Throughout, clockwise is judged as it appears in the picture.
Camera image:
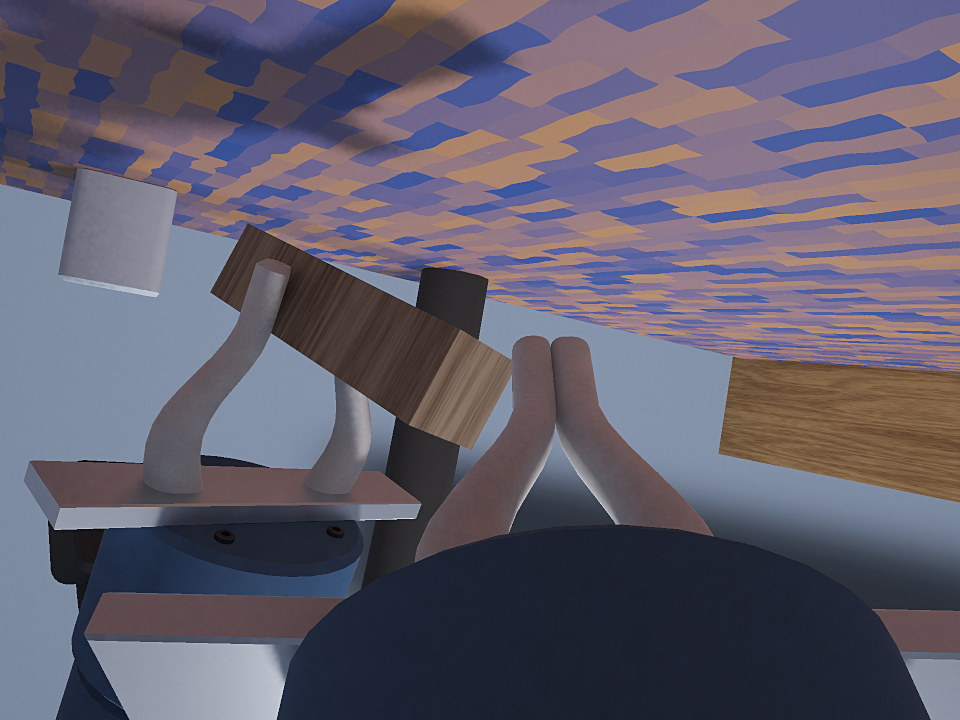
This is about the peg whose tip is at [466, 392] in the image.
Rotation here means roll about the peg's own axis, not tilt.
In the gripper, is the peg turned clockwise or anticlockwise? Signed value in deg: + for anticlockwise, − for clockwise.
-12
